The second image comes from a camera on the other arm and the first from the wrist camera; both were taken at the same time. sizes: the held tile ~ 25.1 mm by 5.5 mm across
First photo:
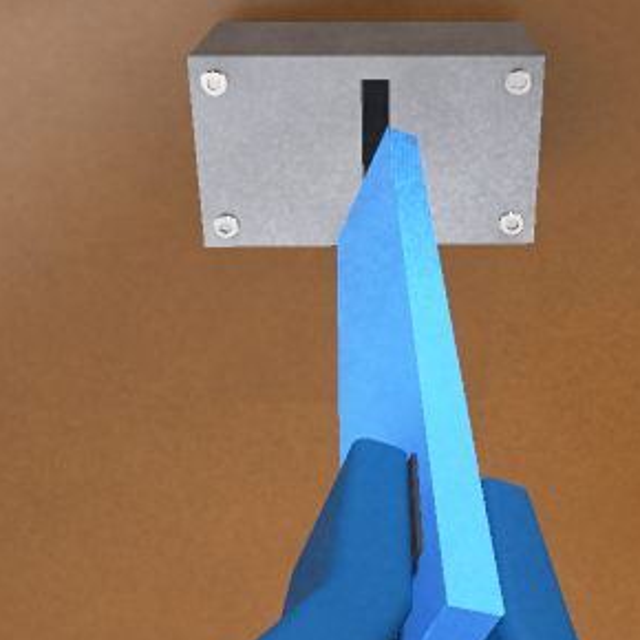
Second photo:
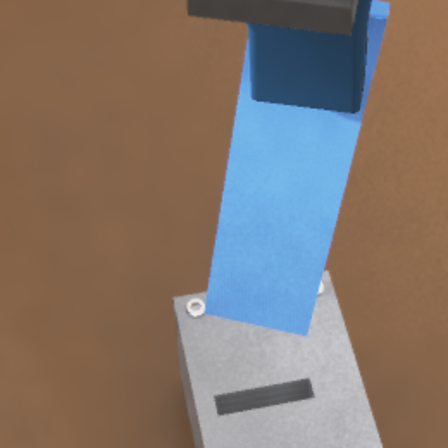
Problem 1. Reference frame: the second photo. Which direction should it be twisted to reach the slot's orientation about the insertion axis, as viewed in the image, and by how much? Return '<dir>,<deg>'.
counterclockwise,22
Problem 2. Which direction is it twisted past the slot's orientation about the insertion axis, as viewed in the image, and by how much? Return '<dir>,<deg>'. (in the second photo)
clockwise,22
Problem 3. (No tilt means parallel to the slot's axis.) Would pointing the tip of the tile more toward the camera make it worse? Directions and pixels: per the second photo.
Yes
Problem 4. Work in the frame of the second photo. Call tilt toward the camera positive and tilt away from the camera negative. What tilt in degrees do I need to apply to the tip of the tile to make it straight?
-4°
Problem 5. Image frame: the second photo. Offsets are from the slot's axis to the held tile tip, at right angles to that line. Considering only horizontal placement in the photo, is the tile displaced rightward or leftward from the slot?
It's displaced leftward.
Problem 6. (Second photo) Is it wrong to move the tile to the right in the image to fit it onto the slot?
No
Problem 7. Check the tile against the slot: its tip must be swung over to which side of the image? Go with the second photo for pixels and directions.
Right
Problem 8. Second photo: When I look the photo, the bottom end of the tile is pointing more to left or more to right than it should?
left
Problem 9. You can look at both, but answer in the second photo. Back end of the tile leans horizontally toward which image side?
Right
